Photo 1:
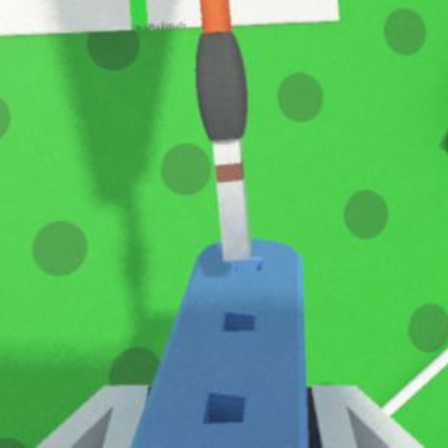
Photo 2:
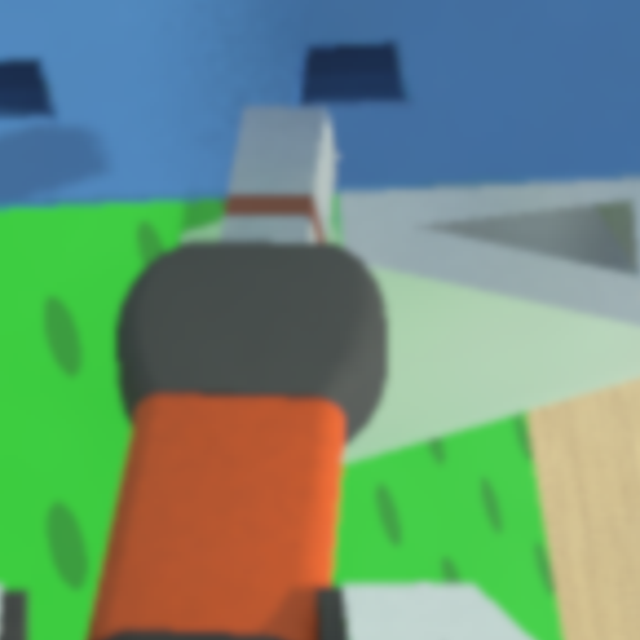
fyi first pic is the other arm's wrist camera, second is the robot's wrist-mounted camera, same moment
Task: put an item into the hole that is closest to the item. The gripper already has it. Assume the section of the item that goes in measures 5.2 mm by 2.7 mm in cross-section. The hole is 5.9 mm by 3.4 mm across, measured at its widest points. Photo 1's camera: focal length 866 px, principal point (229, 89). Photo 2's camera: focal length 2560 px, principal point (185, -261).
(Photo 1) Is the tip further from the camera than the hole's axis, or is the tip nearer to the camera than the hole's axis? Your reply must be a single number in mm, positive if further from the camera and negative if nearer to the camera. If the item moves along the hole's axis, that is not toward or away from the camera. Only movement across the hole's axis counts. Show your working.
Photo 1: tip at (238, 257), hole at (238, 320)
Photo 2: tip at (286, 129), hole at (352, 75)
Let g be the gap along the axis, d the offset away from photo 1's camera, and s the offset to the right in photo 1
s ≈ -0.1 mm
In photo 1 it looks 6.8 mm out along the axis: 0.93 g + 0.38 d = 6.8
In photo 2 it looks -3.8 mm across the axis (right is positive): -1.0 d + 0.08 s = -3.8
Solving: g = 5.8 mm, d = 3.8 mm
Final answer: +3.8

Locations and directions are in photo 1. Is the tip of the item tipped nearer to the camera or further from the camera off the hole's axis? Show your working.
If it were straight, the item would be seen about 72° from end-on
It's seen about 80° from end-on
Its rear end leans 80 - 72 = 8° further from the camera, so its tip points nearer to the camera
Final answer: Nearer

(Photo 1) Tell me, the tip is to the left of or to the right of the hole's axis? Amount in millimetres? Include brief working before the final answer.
Tip at (238, 257), hole at (238, 320)
Gap along the axis ≈ 5.8 mm
Pushed straight in, it lands at (237, 307)
Its miss has a component of 1.3 px to the left
Scale that way ≈ 9.08 px/mm
Offset = 1.3 / 9.08 = 0.1 mm
Final answer: Left, 0.1 mm

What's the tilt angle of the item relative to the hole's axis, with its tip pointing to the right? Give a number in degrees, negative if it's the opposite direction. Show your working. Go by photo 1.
Tip at (238, 257)
20 mm back along its center line: (222, 78)
If it were straight, that would be at (239, 78)
The difference has a component of 17.9 px to the left
At about 9.08 px/mm, that's 17.9 / 9.08 = 2.0 mm
Its rear end leans asin(2.0 / 20) = 6° that way, so its tip points to the right
Final answer: +6
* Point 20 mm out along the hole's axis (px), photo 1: (240, 137)
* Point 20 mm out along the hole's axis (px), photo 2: (382, 242)
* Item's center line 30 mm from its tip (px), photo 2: (227, 501)
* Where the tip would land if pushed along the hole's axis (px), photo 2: (281, 85)
